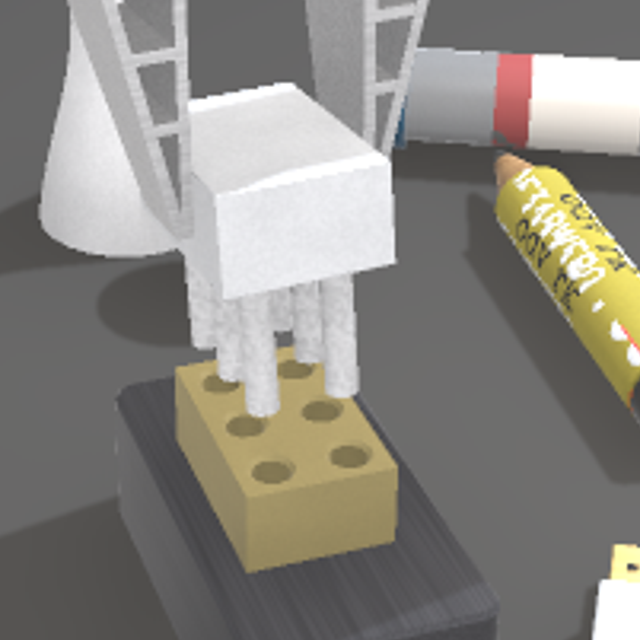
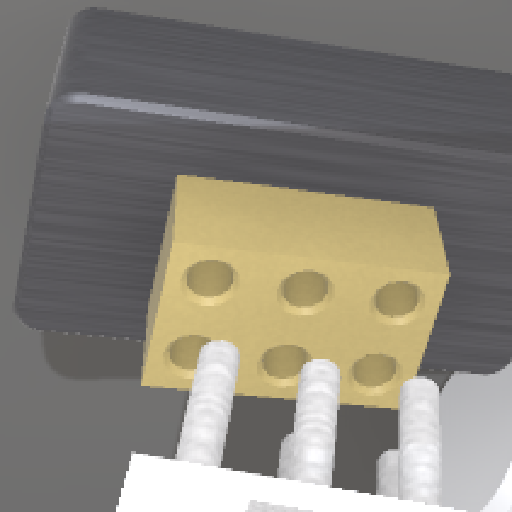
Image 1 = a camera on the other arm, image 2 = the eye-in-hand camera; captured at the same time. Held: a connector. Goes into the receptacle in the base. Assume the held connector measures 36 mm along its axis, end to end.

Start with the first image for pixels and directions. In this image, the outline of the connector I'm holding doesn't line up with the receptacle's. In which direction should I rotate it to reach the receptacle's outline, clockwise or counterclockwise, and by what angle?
Clockwise, 2°.
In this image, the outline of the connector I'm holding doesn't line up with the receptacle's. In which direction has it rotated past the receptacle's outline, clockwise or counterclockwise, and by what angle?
Counterclockwise, 2°.
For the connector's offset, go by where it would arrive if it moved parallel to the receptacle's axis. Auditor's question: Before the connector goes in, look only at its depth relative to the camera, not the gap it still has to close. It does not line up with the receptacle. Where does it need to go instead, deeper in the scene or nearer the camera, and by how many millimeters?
Deeper in the scene, 3 mm
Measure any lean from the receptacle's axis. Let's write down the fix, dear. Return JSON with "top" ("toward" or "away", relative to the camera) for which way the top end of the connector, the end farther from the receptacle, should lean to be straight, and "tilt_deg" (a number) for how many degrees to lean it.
{"top": "toward", "tilt_deg": 7}
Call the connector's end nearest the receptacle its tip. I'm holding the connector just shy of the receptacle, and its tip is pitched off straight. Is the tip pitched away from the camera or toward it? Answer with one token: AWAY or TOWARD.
TOWARD
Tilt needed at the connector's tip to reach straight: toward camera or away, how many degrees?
Away, 7°
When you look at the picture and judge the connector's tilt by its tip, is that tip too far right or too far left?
The tip is too far right.
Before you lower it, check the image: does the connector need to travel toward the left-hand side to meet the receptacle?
No
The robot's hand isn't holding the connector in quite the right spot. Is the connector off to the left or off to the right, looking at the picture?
It's off to the left.
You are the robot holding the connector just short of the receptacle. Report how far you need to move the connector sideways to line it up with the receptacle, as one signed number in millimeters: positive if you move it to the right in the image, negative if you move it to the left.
+1 mm
